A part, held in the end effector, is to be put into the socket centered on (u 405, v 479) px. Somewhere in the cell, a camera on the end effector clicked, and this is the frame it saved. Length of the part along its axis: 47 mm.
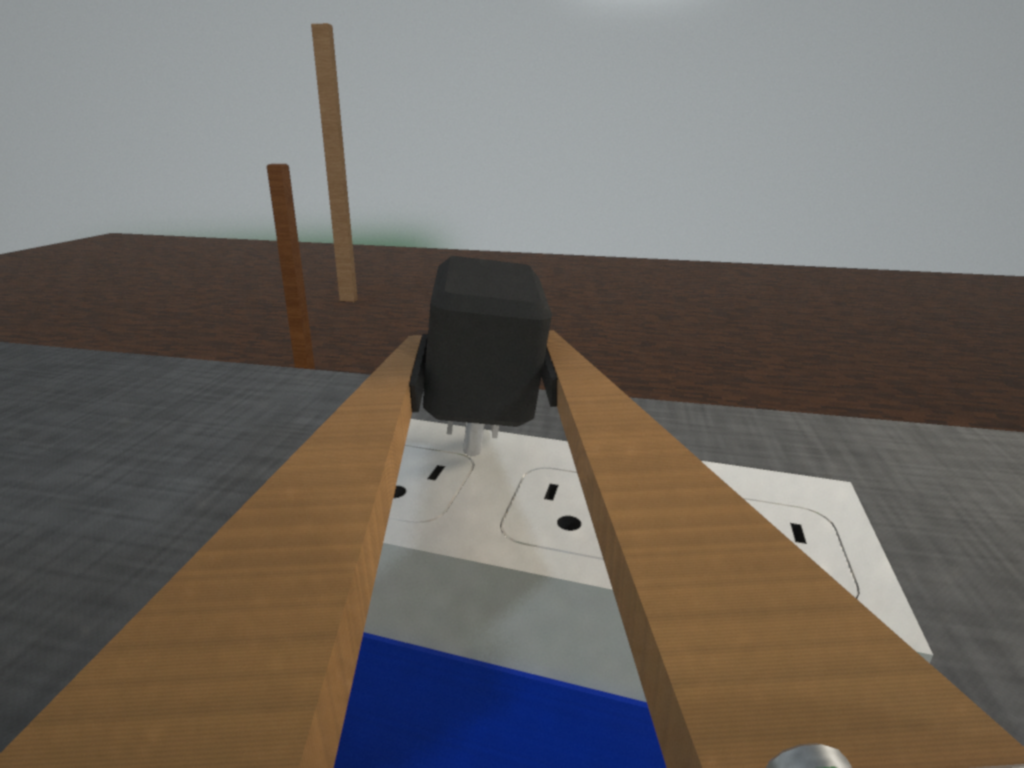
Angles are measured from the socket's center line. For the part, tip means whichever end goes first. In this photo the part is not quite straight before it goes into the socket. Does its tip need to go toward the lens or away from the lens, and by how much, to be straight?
Toward the lens, 3.4°
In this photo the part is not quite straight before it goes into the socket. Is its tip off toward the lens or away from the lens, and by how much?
Away from the lens, 3.4°
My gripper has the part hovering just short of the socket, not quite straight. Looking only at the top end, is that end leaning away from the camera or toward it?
Toward the camera.
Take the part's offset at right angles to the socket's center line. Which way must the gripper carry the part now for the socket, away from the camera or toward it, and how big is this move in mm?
Toward the camera, 13.7 mm.
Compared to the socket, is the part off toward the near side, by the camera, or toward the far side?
Toward the far side, 13.7 mm.
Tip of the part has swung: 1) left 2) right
1
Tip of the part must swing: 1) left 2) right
2
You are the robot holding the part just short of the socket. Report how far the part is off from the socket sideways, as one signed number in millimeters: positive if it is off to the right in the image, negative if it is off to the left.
+17.8 mm
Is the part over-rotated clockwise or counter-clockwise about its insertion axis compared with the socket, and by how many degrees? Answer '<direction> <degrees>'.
counter-clockwise 18.7
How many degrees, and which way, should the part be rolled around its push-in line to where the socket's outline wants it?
18.7° clockwise.
